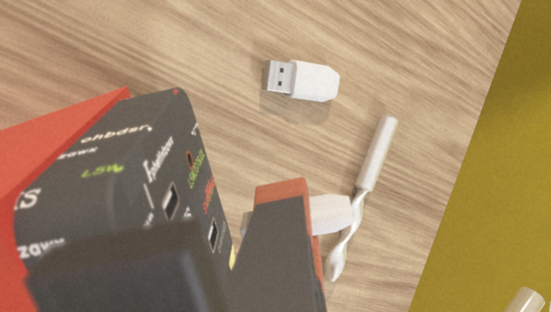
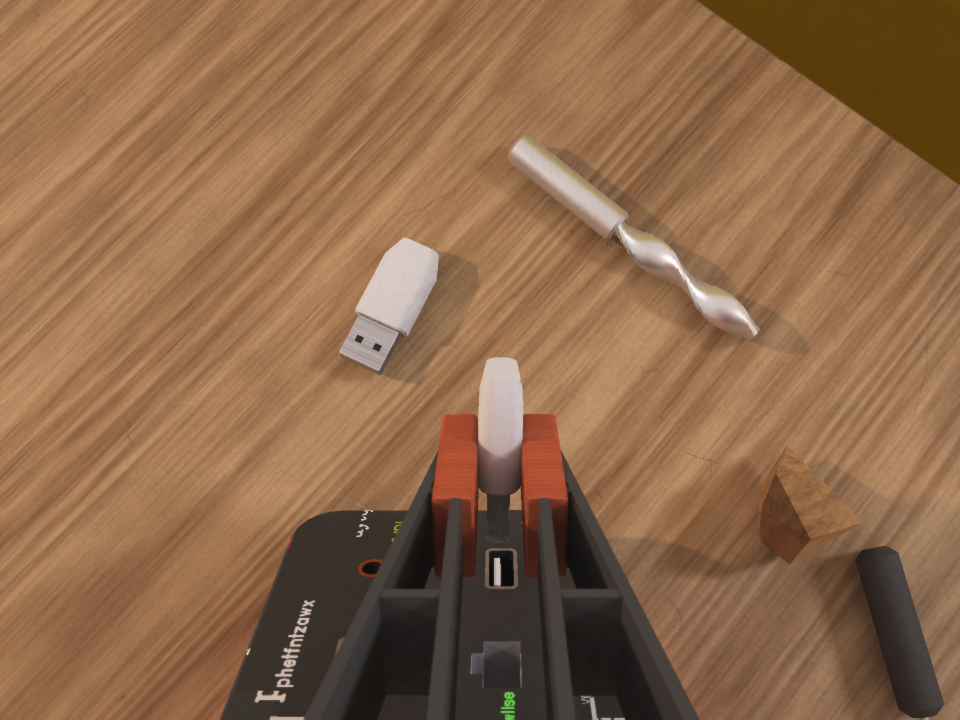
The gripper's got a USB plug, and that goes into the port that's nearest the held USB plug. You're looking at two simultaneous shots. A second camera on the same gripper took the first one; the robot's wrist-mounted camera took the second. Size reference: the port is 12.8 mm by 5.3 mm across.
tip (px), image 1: (242, 226)
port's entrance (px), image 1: (213, 234)
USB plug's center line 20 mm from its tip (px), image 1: (302, 217)
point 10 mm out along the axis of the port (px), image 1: (242, 229)
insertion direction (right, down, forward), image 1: [-0.97, 0.20, 0.10]
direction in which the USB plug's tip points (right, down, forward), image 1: [-0.98, 0.17, 0.11]
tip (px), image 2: (497, 526)
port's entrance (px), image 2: (501, 568)
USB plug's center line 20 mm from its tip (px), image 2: (499, 441)
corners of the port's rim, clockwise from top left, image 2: (489, 550), (513, 550), (514, 586), (488, 586)
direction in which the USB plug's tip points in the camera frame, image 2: [-0.02, 0.92, 0.39]
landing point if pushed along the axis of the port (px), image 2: (497, 567)
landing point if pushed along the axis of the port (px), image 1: (212, 232)

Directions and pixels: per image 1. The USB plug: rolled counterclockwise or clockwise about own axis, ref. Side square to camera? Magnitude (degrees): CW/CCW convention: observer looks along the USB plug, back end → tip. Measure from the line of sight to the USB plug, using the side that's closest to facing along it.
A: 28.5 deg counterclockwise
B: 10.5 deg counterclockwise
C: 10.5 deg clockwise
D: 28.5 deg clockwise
A

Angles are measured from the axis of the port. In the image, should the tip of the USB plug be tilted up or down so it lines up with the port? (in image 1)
down

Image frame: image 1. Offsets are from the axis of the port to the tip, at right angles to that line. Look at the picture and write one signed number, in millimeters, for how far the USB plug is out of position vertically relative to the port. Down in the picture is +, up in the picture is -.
-1 mm

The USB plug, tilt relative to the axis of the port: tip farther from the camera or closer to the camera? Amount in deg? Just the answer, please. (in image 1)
0.1 deg farther

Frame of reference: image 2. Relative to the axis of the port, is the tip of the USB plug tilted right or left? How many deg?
1.7 deg left

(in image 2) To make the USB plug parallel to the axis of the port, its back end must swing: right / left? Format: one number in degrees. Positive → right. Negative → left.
-1.7
